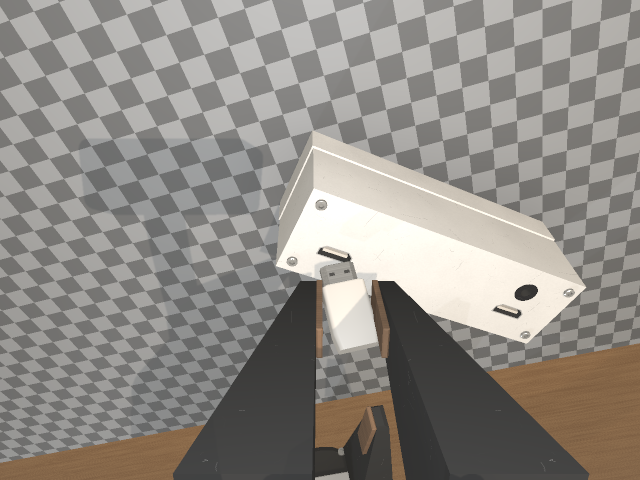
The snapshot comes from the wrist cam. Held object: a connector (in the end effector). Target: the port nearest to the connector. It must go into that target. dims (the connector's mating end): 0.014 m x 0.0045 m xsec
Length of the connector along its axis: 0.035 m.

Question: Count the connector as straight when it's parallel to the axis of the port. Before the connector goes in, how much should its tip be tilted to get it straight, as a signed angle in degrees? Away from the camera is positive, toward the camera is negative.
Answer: +29°

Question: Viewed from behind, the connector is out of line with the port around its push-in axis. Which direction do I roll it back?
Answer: Clockwise

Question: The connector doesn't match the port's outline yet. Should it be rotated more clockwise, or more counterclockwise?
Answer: It should be rotated more clockwise.

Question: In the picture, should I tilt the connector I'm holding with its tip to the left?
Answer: No

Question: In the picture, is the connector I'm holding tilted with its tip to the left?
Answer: Yes

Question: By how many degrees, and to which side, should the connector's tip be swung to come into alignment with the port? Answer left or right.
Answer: 10 degrees, right
